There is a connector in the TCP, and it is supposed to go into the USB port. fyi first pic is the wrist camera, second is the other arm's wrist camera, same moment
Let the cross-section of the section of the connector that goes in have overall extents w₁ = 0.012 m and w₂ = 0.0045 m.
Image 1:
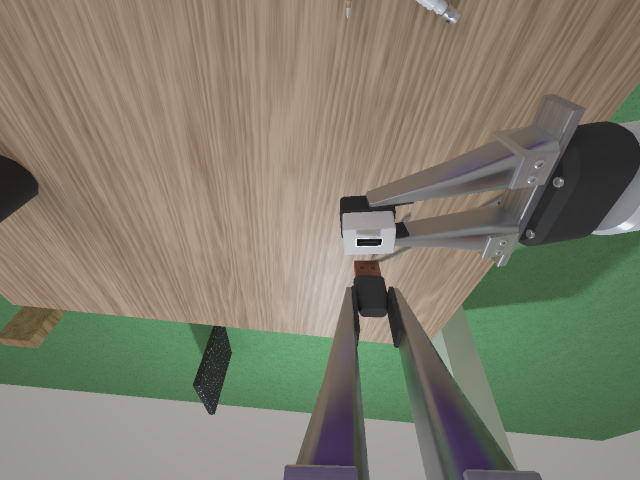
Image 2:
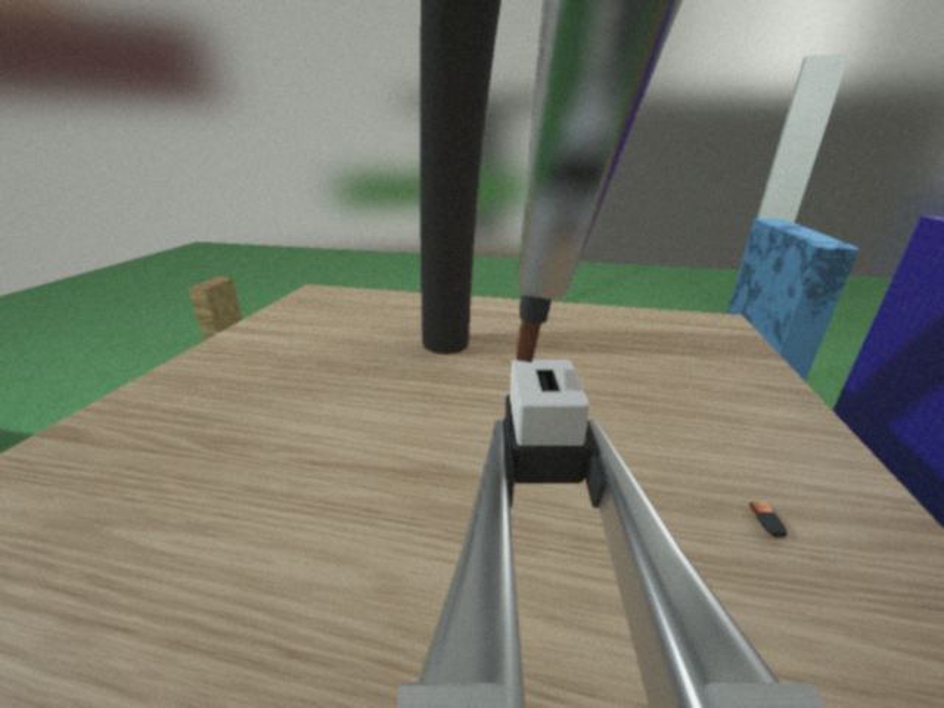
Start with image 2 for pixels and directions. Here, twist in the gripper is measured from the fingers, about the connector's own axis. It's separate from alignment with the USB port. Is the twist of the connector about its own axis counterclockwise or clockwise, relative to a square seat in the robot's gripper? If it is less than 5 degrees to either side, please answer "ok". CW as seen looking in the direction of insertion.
ok

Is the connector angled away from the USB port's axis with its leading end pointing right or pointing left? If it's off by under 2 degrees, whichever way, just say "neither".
left

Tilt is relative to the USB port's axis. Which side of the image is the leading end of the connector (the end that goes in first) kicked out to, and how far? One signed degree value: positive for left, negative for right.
7.6°

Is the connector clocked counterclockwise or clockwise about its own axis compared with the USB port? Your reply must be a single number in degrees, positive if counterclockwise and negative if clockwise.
-6.2

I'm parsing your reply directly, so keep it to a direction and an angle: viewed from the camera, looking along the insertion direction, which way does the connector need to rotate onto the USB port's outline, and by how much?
counterclockwise 6.2°
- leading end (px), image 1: (365, 263)
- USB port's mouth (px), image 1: (369, 242)
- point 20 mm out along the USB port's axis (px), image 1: (371, 273)
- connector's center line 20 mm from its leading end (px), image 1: (370, 293)
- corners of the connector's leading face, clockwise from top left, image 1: (354, 259), (378, 260), (377, 267), (353, 266)
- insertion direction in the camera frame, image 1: [0.06, -0.70, 0.71]
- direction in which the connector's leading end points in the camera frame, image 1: [0.02, -0.60, 0.80]
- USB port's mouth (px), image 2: (547, 380)
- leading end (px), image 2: (524, 351)
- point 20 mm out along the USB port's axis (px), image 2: (553, 314)
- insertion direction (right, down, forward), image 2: [0.00, 0.89, 0.45]
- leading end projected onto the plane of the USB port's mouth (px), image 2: (522, 376)
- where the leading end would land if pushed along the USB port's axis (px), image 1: (364, 251)
